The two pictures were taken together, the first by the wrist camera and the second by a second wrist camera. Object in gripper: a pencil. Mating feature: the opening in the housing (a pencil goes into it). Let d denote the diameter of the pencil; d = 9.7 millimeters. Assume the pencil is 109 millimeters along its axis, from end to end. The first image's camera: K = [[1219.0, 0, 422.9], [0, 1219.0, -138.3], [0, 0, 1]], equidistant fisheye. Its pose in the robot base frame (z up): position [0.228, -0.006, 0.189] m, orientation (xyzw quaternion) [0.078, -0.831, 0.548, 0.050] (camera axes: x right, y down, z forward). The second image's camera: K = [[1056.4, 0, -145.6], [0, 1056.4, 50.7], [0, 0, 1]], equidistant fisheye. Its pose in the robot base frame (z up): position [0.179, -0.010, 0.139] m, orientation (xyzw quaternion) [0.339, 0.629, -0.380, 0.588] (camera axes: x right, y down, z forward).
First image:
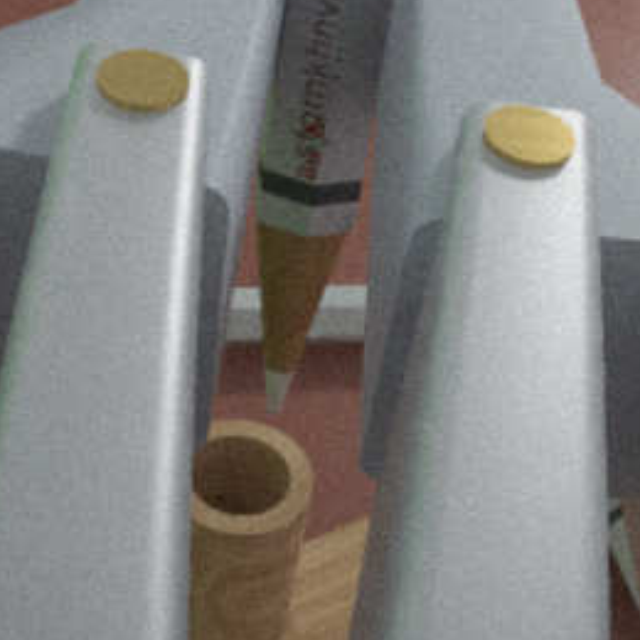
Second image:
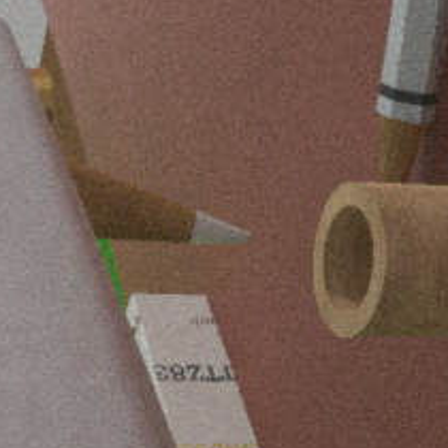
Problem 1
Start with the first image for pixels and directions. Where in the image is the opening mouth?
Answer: x=239, y=474
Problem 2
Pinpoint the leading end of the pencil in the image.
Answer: x=273, y=411
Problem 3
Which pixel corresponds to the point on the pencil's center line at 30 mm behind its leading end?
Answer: x=319, y=113
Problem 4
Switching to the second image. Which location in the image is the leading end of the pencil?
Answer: x=247, y=238
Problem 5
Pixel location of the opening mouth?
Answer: x=347, y=259
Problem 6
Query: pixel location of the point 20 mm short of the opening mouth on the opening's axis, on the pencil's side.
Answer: x=149, y=254
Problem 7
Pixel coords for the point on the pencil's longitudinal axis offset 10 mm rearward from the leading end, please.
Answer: x=140, y=215
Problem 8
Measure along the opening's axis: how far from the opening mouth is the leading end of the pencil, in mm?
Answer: 11.3 mm
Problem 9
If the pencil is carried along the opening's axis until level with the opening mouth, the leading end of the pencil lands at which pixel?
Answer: x=356, y=241
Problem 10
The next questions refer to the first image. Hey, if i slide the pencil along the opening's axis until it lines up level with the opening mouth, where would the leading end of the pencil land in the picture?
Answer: x=262, y=481
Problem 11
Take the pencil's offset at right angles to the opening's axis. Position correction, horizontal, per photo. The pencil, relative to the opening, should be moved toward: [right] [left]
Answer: Left
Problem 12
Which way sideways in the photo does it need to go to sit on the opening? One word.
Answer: left
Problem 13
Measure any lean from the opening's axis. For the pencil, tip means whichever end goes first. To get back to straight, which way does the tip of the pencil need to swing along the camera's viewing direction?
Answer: Away from the camera
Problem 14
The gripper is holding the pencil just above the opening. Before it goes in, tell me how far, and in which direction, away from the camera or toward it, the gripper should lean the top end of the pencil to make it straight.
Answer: 17.0 degrees, toward the camera
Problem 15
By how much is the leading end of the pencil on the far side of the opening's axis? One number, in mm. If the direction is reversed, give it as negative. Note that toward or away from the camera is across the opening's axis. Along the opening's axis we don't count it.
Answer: -0.4
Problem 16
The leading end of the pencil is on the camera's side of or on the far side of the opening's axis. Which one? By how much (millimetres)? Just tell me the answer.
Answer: Camera's side, 0.4 mm
